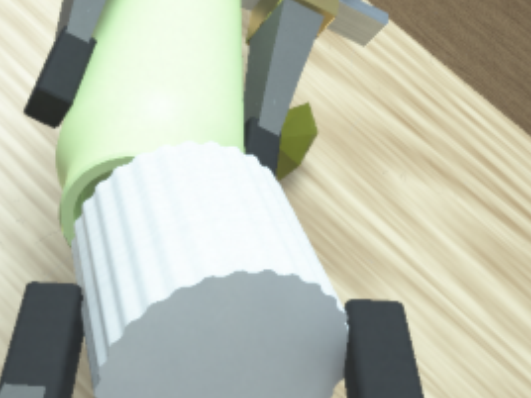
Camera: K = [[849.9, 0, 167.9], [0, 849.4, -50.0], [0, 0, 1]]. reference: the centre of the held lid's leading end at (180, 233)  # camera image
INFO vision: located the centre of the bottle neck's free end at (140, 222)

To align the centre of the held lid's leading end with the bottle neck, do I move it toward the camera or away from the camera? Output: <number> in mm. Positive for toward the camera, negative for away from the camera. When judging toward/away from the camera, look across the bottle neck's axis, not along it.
-14.9

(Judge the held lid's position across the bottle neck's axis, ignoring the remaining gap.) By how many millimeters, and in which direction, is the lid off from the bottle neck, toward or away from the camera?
14.9 mm toward the camera

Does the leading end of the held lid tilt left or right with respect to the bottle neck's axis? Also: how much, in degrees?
left, 16°

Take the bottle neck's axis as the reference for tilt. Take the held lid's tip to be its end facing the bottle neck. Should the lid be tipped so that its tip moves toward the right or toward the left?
Its tip should move toward the right.
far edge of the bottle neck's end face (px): (134, 283)
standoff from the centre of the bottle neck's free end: 18.8 mm
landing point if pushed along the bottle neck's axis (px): (185, 171)
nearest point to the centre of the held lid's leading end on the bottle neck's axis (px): (131, 287)
